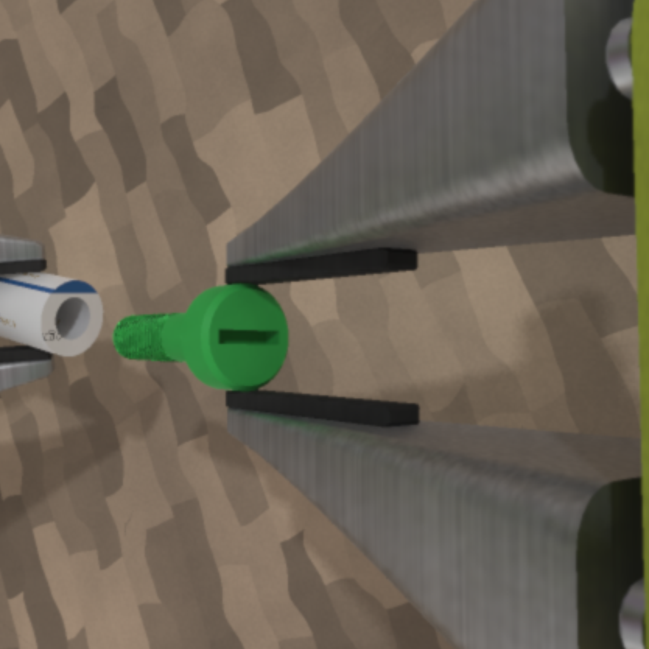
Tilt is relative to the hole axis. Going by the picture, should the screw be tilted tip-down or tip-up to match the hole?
tip-up
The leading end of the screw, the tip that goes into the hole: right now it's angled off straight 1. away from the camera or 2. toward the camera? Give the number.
1
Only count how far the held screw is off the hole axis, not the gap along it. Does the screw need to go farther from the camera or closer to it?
Farther from the camera, by 1.0 mm.
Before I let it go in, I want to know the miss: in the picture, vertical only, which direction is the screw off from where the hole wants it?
Down
